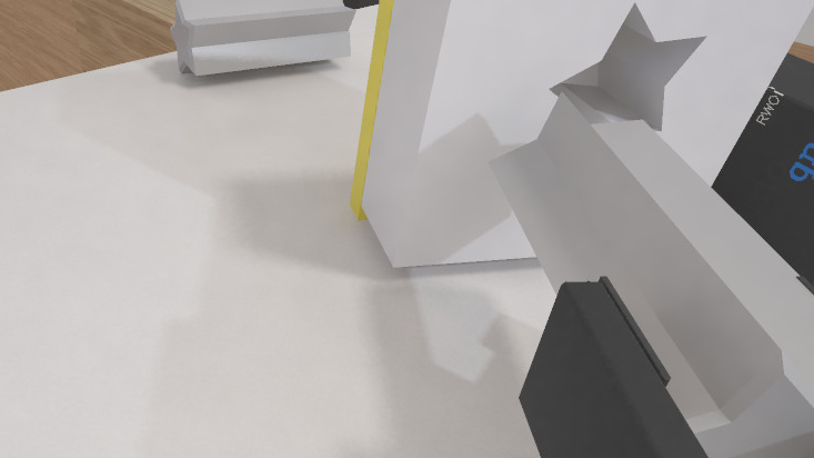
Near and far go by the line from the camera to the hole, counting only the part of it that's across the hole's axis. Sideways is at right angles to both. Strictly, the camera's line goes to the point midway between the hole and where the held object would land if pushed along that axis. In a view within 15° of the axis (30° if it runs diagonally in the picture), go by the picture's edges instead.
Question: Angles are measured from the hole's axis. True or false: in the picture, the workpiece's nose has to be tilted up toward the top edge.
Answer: False
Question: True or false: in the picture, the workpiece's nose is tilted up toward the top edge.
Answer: True
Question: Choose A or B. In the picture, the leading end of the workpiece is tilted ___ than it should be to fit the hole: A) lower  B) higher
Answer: B
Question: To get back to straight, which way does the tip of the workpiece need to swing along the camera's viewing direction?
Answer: Toward the camera
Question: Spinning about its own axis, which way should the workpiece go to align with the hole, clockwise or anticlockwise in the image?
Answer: It should go clockwise.
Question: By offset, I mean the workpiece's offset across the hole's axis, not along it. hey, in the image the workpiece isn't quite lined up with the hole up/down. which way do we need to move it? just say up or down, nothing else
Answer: up
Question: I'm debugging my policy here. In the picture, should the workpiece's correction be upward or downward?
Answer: Upward
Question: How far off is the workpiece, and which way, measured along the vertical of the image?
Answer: 16.6 mm toward the bottom
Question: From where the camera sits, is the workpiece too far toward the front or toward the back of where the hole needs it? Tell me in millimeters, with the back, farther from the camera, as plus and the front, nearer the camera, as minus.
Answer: -8.8 mm
